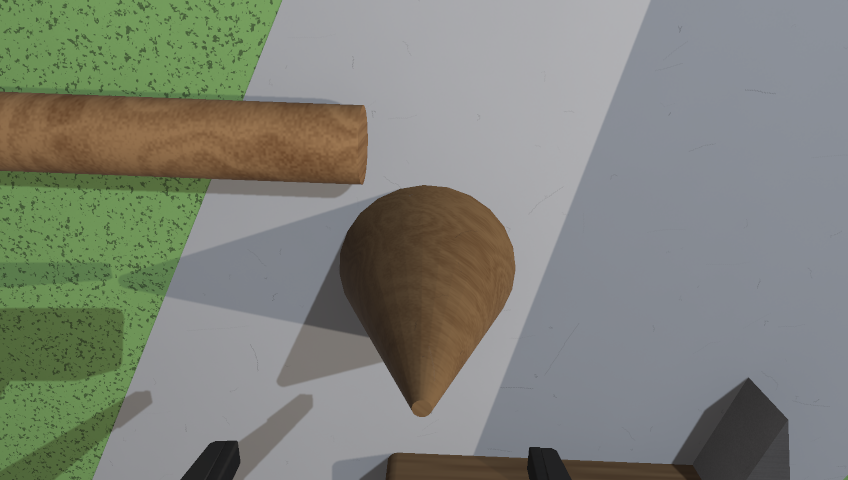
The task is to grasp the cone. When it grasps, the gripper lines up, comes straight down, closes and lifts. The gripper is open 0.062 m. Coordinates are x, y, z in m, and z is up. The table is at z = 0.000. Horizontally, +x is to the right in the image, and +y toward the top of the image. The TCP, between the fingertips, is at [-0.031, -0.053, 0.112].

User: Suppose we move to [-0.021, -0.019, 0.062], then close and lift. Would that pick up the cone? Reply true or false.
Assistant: false
